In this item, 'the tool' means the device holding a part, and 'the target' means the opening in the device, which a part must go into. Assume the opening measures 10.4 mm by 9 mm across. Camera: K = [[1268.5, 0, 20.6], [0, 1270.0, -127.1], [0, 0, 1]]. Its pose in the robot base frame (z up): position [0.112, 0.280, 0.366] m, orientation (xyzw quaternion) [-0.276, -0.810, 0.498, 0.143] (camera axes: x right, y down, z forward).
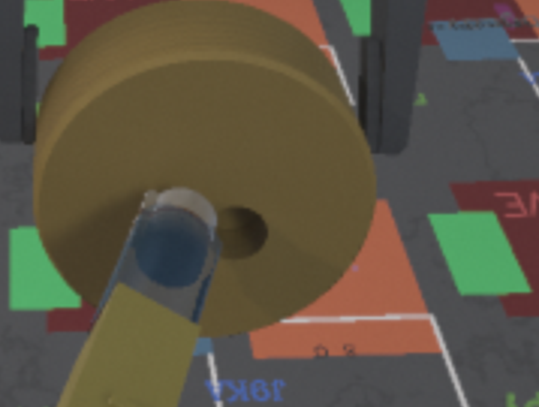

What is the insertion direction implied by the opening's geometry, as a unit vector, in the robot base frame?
[-0.60, -0.79, -0.11]

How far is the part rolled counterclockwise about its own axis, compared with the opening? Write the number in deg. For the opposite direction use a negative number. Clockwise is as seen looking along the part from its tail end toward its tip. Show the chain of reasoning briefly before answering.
Across its tip, its midline runs from (153, 197) to (217, 232)
Matched to the opening, that would run from (150, 207) to (220, 222)
So it's rolled about 20° clockwise
Answer: -20

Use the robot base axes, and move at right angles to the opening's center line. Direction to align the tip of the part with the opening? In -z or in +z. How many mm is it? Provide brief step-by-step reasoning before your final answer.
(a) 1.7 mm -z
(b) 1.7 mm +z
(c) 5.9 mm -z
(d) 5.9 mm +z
Move right ≈ 6.3 mm, along [-0.80, 0.58, 0.16]
Move away from the camera ≈ 7.1 mm, along [-0.06, 0.19, -0.98]
z: 6.3 × 0.16 + 7.1 × -0.98 = -5.9 mm
Answer: c

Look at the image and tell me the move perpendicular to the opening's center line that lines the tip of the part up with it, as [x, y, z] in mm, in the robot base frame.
[-5.4, 5.0, -6.0]

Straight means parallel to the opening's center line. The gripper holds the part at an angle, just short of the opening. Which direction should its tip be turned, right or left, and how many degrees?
Left, 17 degrees

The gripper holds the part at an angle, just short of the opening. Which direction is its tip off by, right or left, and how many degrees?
Right, 17 degrees

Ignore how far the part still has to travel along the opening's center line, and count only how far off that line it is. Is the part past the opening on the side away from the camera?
No

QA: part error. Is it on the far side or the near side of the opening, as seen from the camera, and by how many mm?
Near side, 7.1 mm

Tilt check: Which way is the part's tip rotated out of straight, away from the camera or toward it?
The tip is rotated 4° away from the camera.

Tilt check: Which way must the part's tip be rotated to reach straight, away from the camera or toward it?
The tip must be rotated 4° toward the camera.

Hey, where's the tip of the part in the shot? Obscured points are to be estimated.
(185, 214)

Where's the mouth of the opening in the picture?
(235, 233)

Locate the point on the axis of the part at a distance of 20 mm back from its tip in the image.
(149, 310)

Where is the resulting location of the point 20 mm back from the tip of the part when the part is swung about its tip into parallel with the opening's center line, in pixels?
(201, 316)

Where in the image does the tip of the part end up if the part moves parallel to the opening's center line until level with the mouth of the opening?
(182, 198)

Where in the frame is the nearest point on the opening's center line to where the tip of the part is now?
(239, 250)
